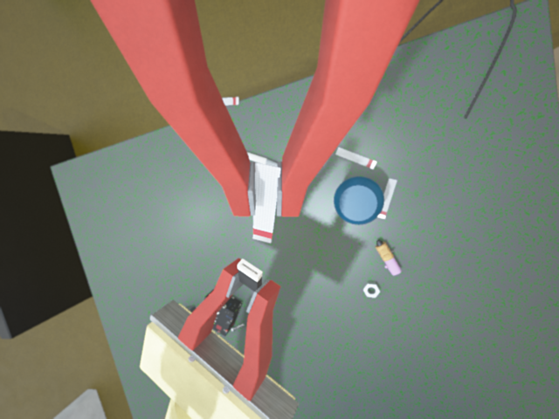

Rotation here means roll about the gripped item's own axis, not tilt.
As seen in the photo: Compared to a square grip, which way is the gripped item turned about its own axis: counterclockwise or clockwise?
Clockwise

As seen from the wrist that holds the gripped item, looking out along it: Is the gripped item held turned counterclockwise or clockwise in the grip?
Clockwise
